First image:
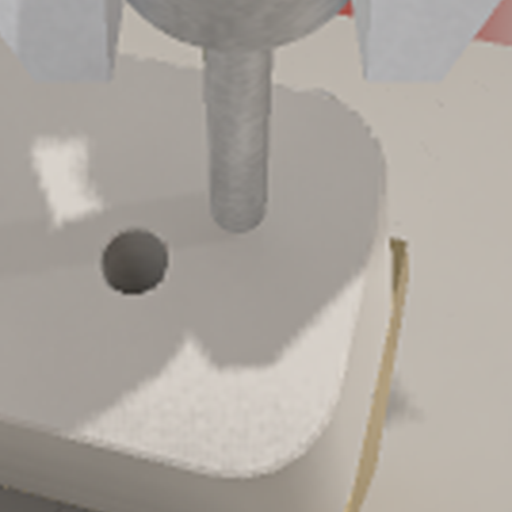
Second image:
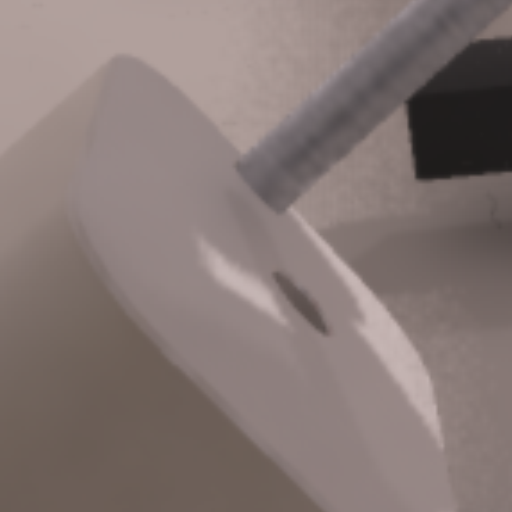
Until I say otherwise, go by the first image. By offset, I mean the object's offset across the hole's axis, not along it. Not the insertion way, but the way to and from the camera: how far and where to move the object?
0.8 mm closer to the camera
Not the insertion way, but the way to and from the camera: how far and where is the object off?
0.8 mm too far from the camera
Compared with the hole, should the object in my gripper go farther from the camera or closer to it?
It should go closer to the camera.
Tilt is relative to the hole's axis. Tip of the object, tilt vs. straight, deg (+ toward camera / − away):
-3°
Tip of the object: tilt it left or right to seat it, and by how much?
Right by 5°
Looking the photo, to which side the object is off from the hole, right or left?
Right
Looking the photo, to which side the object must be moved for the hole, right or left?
Left
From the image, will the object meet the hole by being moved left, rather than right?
Yes
